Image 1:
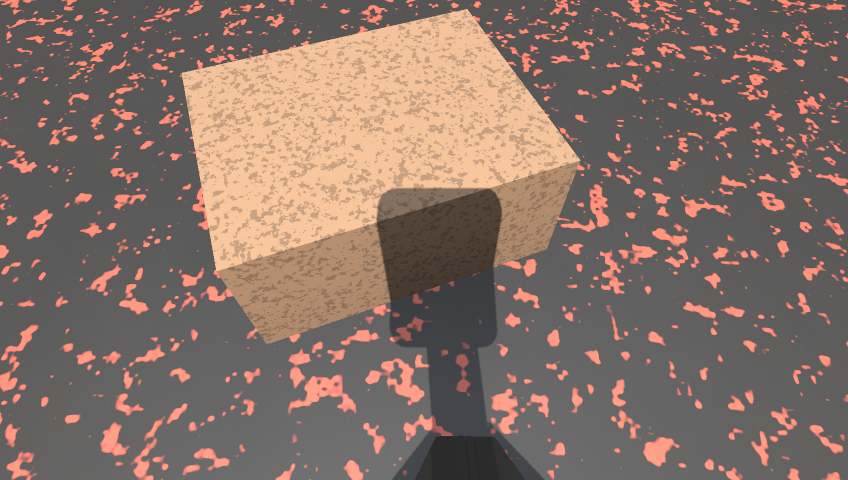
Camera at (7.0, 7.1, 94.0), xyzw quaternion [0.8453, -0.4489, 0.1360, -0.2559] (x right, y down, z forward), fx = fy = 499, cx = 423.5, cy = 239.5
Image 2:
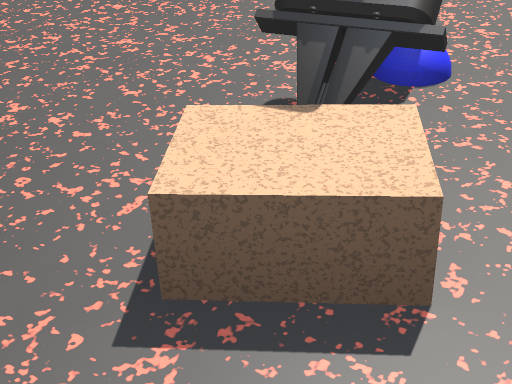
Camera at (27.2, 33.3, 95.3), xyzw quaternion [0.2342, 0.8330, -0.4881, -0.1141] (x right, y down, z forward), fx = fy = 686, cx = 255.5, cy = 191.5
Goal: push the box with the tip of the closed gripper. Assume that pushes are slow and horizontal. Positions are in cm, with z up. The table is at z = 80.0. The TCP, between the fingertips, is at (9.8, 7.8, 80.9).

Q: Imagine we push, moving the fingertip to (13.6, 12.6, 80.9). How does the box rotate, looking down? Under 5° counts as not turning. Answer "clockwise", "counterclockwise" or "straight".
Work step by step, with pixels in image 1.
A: The push goes from (464, 442) to (396, 245).
In image 1, it goes mostly up.
The center of mass is at (373, 165). Projected to the push's height, it's at (376, 191).
The push's line passes through the center of mass.
Pushing up, through the center of mass, slides it with almost no turn.
Answer: straight
